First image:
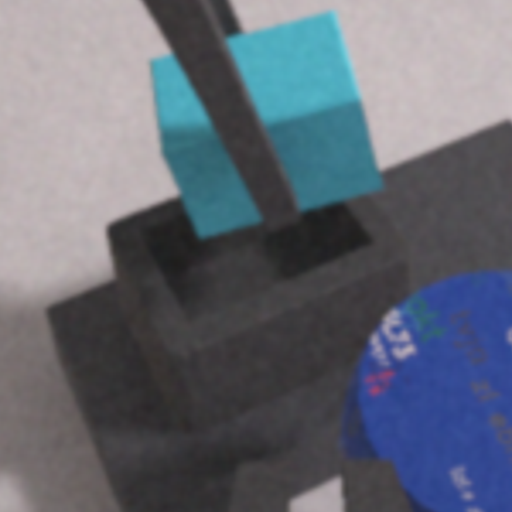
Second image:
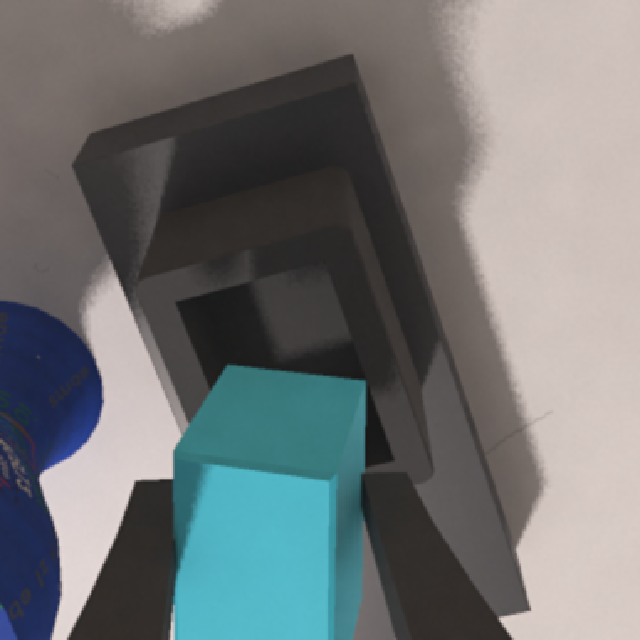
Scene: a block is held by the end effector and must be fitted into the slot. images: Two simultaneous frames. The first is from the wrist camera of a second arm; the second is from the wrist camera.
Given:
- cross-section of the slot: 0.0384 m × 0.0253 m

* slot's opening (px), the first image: (255, 236)
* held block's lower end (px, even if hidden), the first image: (282, 168)
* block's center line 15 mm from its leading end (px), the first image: (265, 120)
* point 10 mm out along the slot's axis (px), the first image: (251, 199)
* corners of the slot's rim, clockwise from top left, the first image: (138, 231), (313, 162), (375, 242), (188, 323)
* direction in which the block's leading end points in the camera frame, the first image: [0.20, 0.69, 0.70]
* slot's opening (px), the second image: (286, 382)
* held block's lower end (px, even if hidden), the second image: (295, 478)
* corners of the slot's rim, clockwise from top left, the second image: (174, 301), (324, 261), (395, 460), (251, 494)
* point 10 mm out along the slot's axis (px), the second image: (284, 420)
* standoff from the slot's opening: 14.8 mm
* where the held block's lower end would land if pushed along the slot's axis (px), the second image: (297, 416)
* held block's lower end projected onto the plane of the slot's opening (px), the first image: (287, 225)
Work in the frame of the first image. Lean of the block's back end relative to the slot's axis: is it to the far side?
no
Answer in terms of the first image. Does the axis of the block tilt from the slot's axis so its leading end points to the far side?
yes
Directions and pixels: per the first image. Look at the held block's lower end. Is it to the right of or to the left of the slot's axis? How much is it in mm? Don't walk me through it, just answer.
6.3 mm right
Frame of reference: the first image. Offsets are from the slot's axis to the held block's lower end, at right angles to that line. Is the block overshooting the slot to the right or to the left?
right
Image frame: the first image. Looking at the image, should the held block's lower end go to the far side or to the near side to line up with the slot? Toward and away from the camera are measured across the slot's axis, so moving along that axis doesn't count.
near side
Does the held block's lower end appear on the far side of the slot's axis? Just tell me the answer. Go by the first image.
yes
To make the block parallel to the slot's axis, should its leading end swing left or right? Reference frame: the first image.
left
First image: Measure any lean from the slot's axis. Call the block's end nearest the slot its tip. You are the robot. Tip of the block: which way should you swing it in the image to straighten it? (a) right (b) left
b
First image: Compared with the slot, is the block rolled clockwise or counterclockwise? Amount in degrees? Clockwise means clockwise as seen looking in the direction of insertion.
18 deg clockwise
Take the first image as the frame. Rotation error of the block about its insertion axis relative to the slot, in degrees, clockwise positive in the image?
+18
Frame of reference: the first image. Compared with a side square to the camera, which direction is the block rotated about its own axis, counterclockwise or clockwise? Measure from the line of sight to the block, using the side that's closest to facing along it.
clockwise
